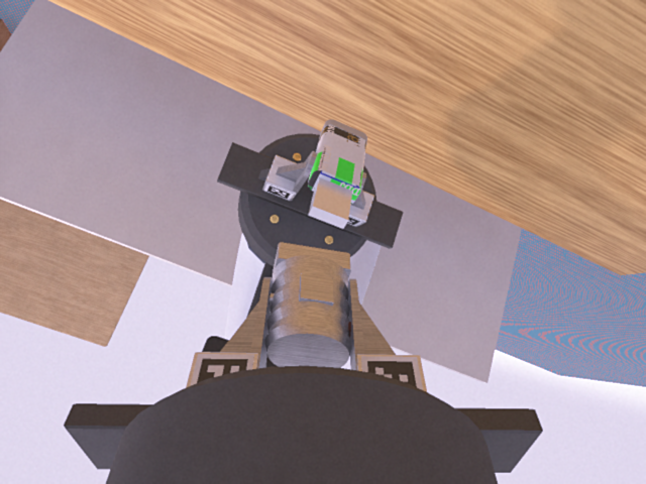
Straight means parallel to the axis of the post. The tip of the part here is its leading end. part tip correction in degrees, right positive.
7

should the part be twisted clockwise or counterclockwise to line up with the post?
clockwise

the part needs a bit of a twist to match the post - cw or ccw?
cw

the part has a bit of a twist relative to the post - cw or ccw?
ccw

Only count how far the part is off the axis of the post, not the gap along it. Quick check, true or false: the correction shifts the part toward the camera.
False

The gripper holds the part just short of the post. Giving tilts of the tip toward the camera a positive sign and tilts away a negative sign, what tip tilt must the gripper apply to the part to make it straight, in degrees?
+5°

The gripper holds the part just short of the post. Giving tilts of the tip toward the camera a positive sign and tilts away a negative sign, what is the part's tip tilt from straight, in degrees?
-5°

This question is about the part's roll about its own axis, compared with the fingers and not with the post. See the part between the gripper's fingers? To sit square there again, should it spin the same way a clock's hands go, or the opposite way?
It should spin the opposite way to a clock's hands, by 11°.

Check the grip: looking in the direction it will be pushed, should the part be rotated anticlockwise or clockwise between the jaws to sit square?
It should be rotated anticlockwise between the jaws.

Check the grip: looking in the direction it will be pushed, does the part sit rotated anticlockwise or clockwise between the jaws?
It sits rotated clockwise between the jaws.

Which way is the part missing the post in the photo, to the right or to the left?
It's missing it to the left.

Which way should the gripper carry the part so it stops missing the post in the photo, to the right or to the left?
It should carry it to the right.

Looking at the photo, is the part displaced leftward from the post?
Yes
